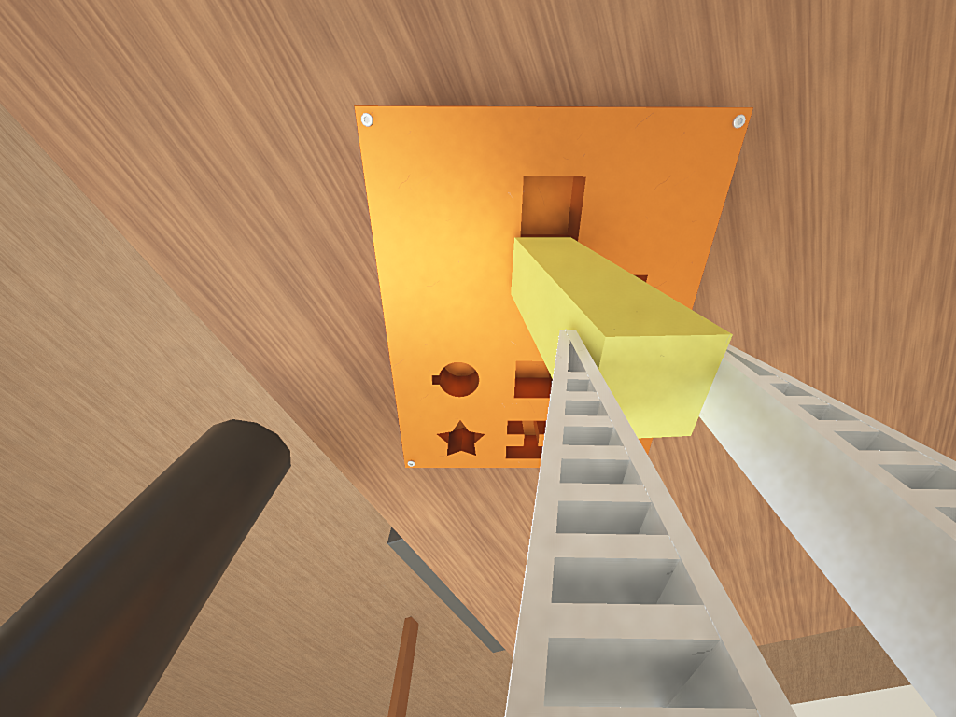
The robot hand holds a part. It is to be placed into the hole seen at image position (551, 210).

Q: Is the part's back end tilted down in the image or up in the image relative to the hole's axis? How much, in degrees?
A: Down, 1 deg

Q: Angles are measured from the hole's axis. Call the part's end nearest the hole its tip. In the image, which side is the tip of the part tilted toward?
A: Left

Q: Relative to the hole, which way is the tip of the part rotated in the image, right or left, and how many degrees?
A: Left, 5 degrees

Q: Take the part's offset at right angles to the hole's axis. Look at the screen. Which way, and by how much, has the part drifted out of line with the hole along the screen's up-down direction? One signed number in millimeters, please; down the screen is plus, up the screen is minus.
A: +27.9 mm

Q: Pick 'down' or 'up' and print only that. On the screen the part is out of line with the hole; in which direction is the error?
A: down

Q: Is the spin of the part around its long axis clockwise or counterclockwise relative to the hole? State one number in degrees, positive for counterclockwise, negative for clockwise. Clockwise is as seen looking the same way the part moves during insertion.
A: -1

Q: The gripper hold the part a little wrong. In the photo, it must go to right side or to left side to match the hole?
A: Right side

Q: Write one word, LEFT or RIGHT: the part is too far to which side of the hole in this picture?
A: LEFT
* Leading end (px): (540, 266)
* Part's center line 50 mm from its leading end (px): (567, 296)
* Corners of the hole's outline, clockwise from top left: (523, 176), (586, 176), (577, 242), (520, 242)
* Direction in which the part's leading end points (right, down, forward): [-0.09, -0.50, 0.86]
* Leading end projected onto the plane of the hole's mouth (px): (539, 265)
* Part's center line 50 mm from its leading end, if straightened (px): (557, 294)
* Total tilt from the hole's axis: 5 deg
